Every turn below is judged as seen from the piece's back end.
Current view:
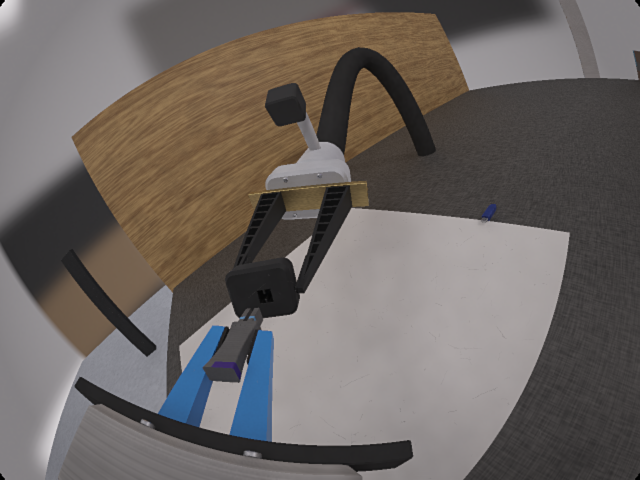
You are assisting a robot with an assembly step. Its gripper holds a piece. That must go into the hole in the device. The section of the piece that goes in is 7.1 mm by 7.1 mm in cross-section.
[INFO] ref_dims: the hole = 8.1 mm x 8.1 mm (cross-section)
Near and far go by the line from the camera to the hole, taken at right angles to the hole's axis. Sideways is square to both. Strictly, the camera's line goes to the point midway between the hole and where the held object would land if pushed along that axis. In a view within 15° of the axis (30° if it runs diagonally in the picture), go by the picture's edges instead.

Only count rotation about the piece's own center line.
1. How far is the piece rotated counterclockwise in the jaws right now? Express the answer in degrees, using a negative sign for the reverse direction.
12
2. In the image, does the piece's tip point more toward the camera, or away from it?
Away
